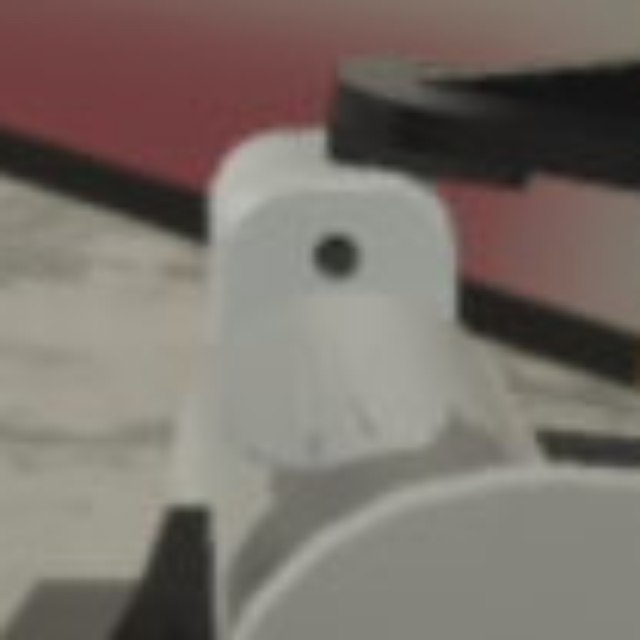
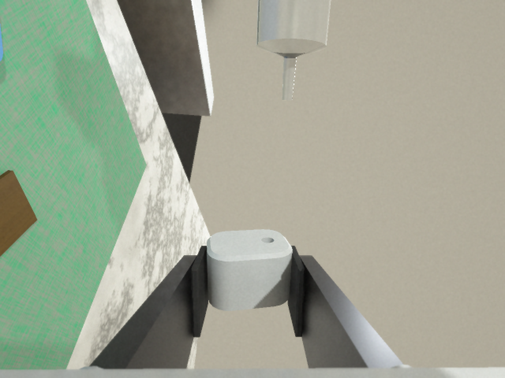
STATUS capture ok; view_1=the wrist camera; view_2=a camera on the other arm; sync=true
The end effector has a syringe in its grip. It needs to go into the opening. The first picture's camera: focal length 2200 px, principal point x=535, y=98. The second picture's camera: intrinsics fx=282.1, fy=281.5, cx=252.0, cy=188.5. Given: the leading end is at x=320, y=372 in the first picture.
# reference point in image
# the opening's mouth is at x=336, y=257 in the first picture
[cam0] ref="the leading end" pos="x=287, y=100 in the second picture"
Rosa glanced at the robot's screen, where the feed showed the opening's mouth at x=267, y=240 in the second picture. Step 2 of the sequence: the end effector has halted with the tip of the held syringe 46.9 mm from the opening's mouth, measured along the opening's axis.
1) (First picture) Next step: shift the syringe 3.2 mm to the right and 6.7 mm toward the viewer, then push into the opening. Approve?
Not yet. That move goes the wrong way. Tilt the syringe's rear end 2.1° to the left, pivoting on its leading end. Shift the syringe 3.2 mm to the right and 6.7 mm away from the viewer. Then push it straight in.
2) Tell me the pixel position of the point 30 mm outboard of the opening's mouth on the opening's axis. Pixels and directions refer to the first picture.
x=365, y=368
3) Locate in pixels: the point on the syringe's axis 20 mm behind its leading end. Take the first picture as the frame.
x=354, y=480
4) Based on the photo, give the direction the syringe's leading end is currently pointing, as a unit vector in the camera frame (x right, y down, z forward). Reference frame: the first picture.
[-0.20, -0.21, 0.96]
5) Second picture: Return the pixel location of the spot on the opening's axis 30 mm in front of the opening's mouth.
x=270, y=153
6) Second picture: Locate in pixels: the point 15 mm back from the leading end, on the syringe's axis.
x=290, y=49
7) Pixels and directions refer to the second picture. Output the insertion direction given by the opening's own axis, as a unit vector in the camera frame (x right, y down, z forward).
[-0.02, 0.97, 0.25]
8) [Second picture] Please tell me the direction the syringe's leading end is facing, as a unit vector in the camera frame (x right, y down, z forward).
[-0.04, 0.96, 0.28]
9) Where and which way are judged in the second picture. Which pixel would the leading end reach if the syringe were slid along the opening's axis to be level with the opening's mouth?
x=280, y=234
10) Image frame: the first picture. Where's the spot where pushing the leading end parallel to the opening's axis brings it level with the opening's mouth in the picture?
x=286, y=196
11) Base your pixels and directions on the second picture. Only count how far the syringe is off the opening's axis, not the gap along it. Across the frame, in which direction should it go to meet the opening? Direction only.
left
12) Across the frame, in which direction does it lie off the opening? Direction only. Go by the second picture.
right
